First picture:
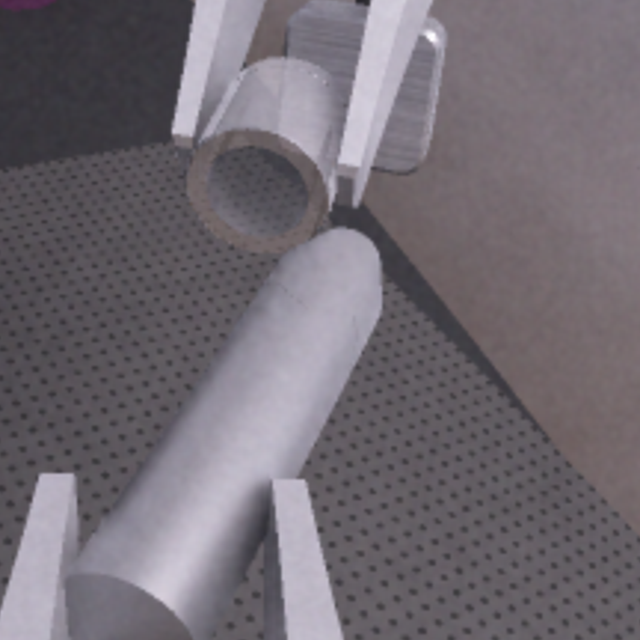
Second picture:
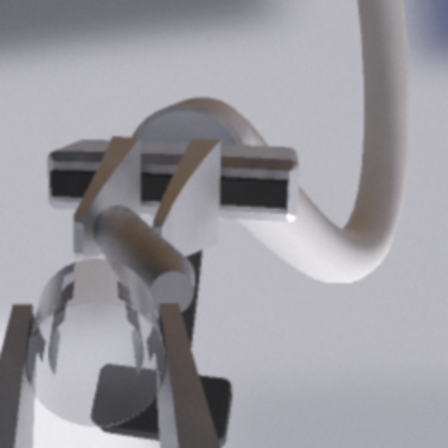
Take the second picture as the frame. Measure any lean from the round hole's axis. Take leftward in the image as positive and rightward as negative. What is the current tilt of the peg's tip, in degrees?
-8°
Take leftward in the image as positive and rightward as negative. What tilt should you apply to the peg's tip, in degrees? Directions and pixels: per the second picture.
8°
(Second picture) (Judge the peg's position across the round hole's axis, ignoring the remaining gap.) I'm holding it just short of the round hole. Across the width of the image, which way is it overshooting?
To the right.
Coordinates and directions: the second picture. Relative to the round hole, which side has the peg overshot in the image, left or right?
Right
